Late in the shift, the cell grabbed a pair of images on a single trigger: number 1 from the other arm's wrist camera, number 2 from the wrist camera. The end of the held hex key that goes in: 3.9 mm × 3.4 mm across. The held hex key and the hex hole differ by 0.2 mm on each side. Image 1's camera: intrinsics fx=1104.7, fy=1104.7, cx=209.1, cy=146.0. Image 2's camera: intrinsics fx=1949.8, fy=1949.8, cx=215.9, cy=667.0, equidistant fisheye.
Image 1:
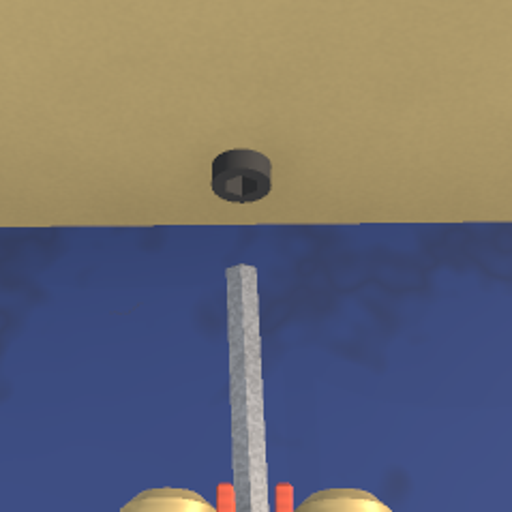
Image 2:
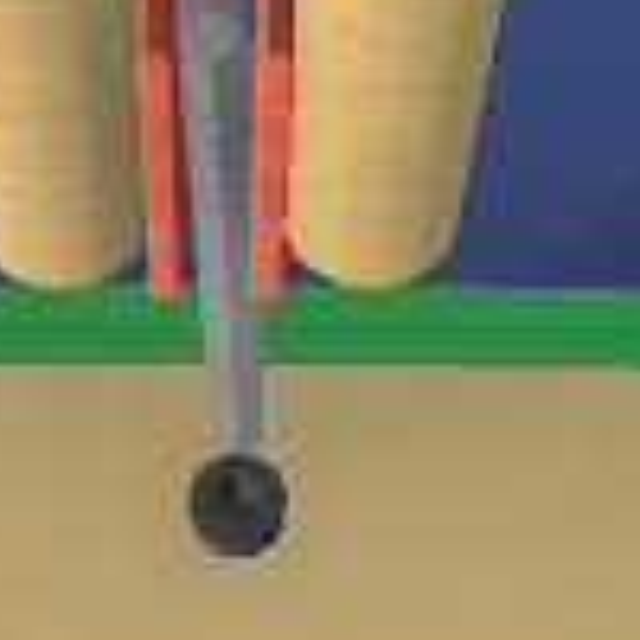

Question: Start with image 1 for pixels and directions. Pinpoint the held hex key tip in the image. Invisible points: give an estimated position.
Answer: (241, 270)

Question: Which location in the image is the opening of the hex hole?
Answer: (241, 185)

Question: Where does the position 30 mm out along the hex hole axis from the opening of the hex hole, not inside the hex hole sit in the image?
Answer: (239, 420)

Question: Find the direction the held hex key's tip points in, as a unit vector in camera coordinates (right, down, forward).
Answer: [-0.02, -0.82, 0.57]

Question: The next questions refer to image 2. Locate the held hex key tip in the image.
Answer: (238, 432)

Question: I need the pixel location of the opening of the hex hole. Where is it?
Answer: (238, 497)

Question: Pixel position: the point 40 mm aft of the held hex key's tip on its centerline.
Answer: (213, 57)

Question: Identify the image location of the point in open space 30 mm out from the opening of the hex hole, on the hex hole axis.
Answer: (243, 297)

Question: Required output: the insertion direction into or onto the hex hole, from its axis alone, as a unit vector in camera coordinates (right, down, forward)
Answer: [0.00, 0.32, 0.95]

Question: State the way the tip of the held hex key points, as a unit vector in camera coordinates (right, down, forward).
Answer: [0.04, 0.37, 0.93]

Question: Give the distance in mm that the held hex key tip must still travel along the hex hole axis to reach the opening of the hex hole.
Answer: 12 mm

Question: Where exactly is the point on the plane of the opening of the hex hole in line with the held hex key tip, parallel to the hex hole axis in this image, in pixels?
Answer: (236, 503)

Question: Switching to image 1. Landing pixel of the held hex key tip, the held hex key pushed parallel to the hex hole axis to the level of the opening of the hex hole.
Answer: (242, 183)

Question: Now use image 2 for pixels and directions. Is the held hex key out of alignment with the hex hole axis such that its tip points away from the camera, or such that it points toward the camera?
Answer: toward

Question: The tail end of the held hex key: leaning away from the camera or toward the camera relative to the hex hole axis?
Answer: away

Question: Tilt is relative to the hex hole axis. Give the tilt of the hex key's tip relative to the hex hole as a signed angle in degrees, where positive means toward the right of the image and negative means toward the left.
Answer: +2°

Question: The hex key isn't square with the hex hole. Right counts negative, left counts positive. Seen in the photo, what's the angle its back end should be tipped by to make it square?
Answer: -2°
